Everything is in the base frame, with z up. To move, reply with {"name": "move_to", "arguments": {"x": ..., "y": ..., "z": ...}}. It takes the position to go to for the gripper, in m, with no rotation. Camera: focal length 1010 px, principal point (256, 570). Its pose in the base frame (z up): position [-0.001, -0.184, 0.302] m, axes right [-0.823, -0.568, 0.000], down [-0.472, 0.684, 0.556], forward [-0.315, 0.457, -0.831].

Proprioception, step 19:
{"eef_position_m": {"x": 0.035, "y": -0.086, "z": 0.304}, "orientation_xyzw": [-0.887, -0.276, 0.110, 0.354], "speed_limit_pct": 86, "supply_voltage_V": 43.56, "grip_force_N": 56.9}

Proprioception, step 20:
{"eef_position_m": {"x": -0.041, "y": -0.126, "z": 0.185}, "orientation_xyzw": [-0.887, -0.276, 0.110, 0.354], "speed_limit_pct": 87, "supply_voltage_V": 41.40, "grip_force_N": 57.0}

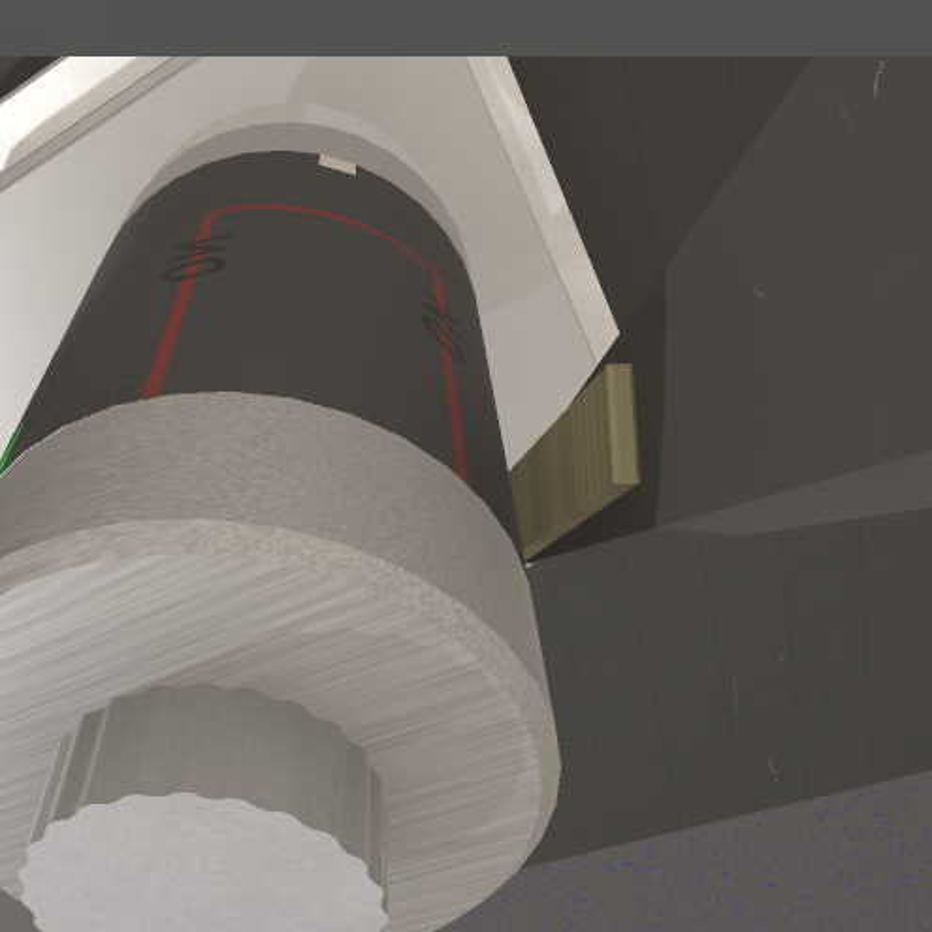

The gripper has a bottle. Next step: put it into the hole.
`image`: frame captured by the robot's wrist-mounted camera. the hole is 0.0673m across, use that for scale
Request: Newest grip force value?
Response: 57.0 N
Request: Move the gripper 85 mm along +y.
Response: {"name": "move_to", "arguments": {"x": -0.041, "y": -0.041, "z": 0.185}}
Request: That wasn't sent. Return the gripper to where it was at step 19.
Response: {"name": "move_to", "arguments": {"x": 0.035, "y": -0.086, "z": 0.304}}
